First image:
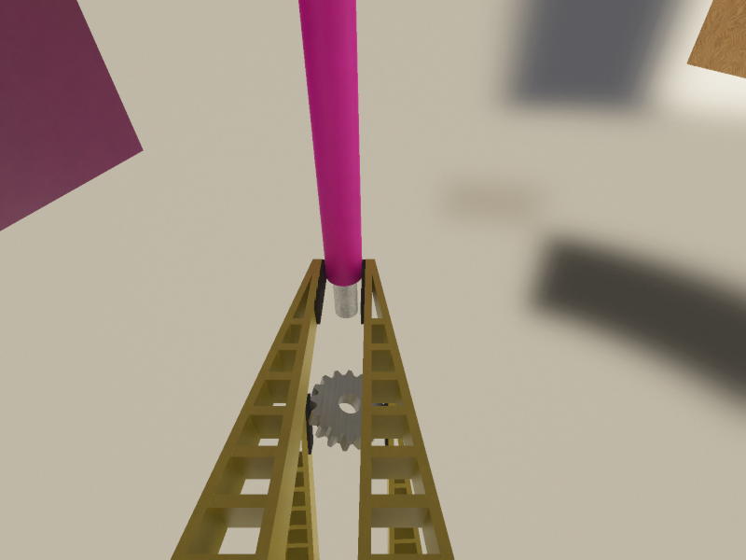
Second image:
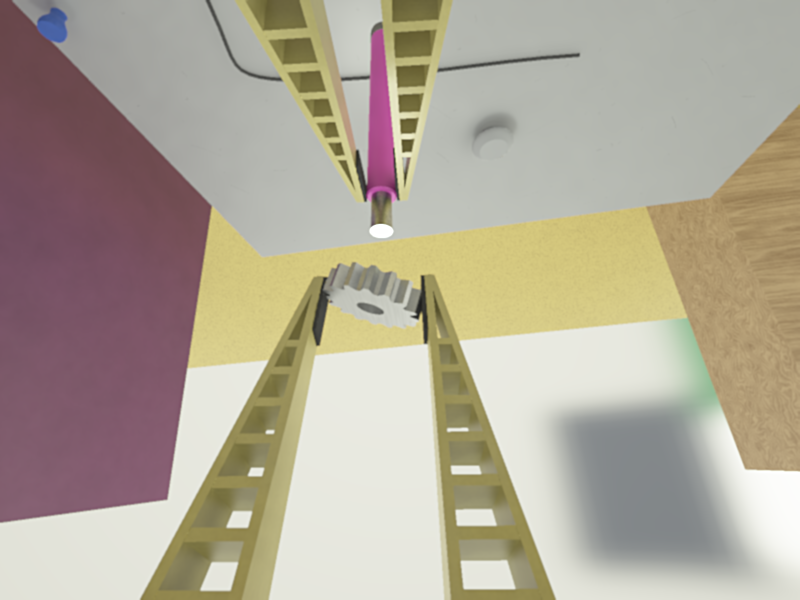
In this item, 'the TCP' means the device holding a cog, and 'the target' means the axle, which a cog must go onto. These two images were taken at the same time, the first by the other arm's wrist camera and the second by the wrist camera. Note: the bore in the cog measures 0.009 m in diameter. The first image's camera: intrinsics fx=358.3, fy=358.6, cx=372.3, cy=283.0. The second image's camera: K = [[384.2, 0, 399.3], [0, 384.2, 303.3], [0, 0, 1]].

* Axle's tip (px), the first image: [346, 310]
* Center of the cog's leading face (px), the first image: [349, 402]
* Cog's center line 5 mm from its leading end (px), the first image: [346, 409]
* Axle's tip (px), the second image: [381, 231]
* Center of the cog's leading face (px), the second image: [377, 287]
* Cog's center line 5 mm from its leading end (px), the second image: [372, 301]
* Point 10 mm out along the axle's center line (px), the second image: [381, 253]
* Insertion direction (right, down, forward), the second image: [-0.01, -0.93, 0.38]
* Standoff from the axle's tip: 32.6 mm
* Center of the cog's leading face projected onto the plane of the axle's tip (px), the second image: [378, 202]
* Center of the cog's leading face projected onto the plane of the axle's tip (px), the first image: [345, 347]
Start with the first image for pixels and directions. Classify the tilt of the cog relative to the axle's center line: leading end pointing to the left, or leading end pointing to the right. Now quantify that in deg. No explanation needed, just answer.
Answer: 16 degrees right
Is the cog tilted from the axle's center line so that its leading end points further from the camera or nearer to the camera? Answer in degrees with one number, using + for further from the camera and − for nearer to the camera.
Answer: -2
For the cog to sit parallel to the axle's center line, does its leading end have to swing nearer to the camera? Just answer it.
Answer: No
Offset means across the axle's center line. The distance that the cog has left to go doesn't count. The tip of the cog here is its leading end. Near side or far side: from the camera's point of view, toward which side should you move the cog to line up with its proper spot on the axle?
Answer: Far side
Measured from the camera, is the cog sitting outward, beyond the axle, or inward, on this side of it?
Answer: Inward
